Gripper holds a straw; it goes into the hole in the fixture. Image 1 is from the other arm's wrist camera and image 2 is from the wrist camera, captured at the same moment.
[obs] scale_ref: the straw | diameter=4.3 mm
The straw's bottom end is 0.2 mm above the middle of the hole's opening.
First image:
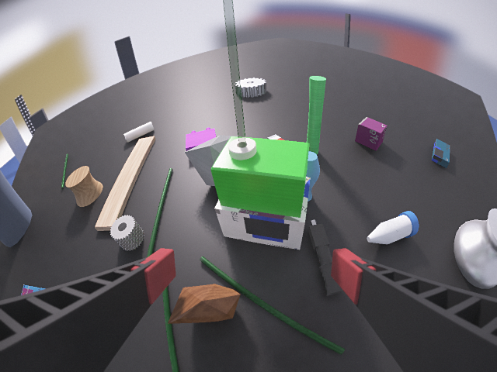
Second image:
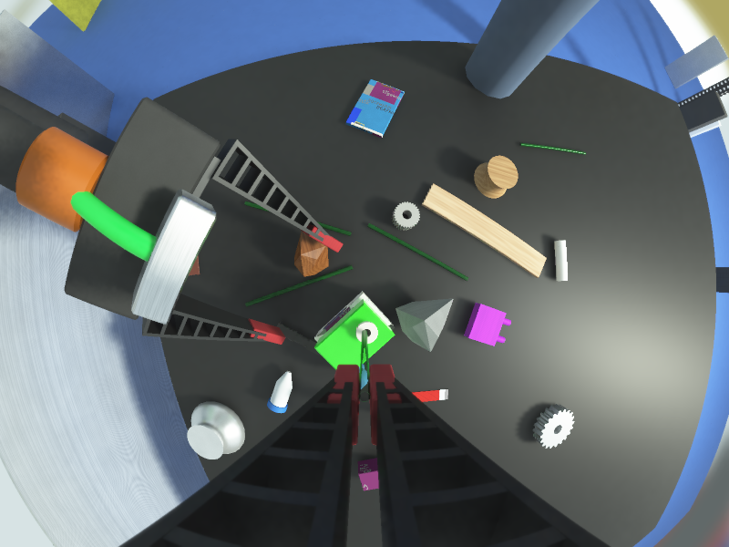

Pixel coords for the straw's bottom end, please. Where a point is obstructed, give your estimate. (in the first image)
[242, 145]

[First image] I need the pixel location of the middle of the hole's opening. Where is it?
[241, 144]

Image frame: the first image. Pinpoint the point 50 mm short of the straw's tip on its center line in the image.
[233, 62]

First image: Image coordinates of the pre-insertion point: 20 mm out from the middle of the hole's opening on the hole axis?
[238, 115]

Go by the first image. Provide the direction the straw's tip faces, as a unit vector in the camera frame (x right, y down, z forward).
[0.06, 0.70, 0.71]

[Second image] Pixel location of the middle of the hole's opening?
[366, 333]

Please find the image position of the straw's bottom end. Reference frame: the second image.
[364, 332]

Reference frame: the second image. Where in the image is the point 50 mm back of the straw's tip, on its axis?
[364, 349]

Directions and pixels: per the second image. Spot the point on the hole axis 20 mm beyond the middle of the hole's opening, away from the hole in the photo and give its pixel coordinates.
[368, 338]

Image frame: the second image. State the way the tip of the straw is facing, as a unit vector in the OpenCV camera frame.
[0.00, 0.00, 1.00]

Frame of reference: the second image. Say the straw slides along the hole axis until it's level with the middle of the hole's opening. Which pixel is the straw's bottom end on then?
[364, 332]

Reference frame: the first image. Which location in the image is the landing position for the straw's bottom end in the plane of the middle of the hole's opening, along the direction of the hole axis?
[242, 146]

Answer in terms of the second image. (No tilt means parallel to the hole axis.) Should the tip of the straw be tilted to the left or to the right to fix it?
The tip should be tilted to the left.

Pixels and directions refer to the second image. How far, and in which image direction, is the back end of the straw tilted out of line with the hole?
2° to the left

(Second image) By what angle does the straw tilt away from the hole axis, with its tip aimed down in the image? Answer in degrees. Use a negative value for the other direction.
0

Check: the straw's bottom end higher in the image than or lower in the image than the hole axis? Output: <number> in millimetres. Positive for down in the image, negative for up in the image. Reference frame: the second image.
-0.4

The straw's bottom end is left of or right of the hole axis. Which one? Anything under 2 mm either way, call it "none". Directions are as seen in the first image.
none

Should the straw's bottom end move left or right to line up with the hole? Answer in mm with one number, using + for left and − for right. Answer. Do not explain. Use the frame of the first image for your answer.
+0.4
